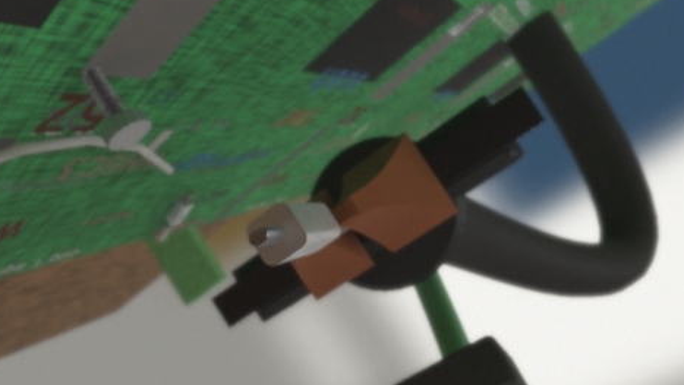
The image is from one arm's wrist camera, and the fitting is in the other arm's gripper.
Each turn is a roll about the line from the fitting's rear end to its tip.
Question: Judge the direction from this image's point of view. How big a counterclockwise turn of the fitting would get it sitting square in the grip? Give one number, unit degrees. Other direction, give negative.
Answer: 0.0
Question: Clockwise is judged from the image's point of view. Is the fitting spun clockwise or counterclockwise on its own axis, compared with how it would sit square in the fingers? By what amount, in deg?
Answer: 0.0°
